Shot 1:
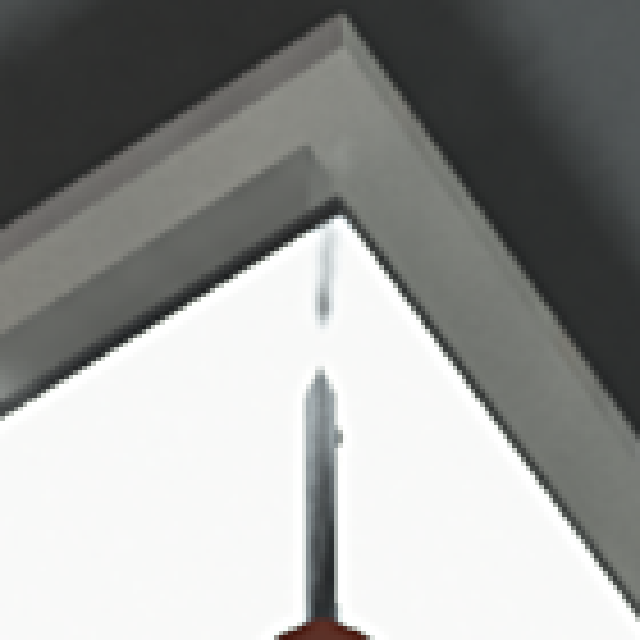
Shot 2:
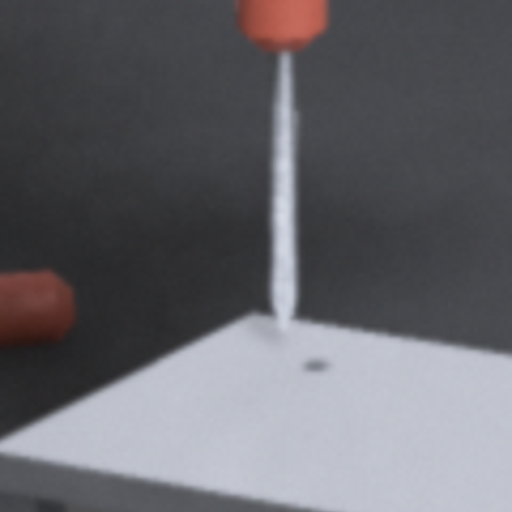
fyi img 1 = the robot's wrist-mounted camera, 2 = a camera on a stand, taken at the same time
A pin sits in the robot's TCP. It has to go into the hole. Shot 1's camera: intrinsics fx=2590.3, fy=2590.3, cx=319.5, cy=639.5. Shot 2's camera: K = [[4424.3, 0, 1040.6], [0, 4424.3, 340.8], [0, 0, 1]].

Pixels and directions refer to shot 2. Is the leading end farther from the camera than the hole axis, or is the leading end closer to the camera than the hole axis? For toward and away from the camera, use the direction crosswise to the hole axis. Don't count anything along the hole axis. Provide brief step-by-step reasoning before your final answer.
Shot 2: leading end at (284,331), hole at (316,365)
Shot 1: leading end at (320,365), hole at (323,437)
Let g be the gap along the axis, d the offset away from shot 2's camera, and s the offset to the right in shot 2
s ≈ -2.6 mm
In shot 2 it looks 3.0 mm out along the axis: 0.95 g + 0.32 d = 3.0
In shot 1 it looks -4.5 mm out along the axis: 0.52 g - 0.78 d + 0.35 s = -4.5
Solving: g = 1.3 mm, d = 5.5 mm
Answer: farther
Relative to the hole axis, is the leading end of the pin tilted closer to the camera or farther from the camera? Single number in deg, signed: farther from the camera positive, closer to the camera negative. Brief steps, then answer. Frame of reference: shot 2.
If it were straight, the pin would be seen about 72° from end-on
It's seen about 65° from end-on
Its back end leans 72 - 65 = 7° closer to the camera, so its leading end points farther from the camera
Answer: +7
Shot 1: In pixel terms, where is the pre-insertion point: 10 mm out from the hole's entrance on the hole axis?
(326,522)
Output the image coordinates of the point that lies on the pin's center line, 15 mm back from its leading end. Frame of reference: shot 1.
(321,517)
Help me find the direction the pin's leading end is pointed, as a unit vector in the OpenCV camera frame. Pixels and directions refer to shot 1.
[0.00, -0.67, 0.74]
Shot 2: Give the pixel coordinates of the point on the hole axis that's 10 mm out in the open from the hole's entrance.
(311,252)
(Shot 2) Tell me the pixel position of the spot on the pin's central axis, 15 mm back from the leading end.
(282,169)
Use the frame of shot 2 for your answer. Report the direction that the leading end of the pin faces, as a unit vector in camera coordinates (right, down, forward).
[-0.06, 0.91, 0.41]
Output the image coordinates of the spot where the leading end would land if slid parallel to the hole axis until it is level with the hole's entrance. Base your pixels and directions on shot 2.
(284,346)
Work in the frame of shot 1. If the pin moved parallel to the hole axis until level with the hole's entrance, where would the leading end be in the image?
(320,354)
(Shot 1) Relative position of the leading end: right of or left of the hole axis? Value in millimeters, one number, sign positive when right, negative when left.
0.0
